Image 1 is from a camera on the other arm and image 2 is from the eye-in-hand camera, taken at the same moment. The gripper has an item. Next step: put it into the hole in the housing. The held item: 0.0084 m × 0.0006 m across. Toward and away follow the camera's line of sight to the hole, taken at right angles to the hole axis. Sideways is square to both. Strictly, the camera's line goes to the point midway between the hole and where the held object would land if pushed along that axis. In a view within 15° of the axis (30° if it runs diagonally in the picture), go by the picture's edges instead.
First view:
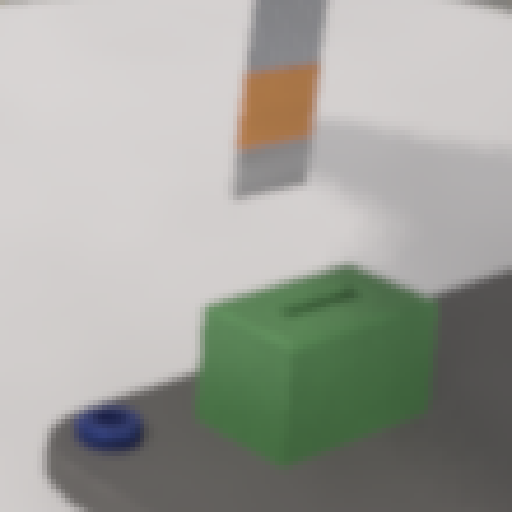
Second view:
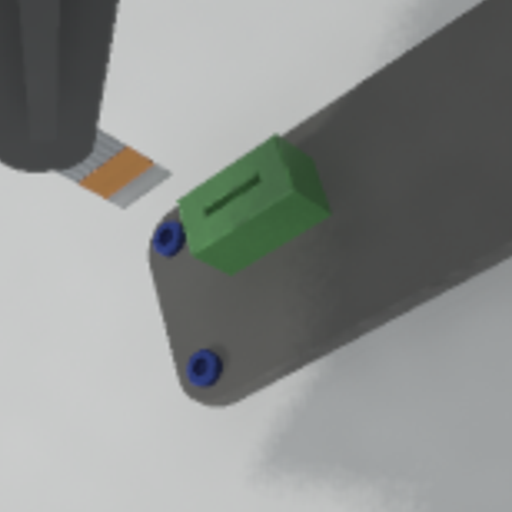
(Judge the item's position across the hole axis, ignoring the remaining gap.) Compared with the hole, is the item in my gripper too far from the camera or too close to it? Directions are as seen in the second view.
It's too far from the camera.
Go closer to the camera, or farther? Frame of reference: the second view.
Closer.
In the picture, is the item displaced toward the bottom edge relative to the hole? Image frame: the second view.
Yes
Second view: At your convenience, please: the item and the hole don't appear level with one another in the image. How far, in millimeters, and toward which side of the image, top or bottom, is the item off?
Toward the bottom, 5 mm
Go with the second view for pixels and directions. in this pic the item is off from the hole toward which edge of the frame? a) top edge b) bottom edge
b
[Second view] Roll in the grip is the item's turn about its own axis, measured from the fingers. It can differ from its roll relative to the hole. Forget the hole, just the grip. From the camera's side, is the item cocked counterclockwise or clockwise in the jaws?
counterclockwise
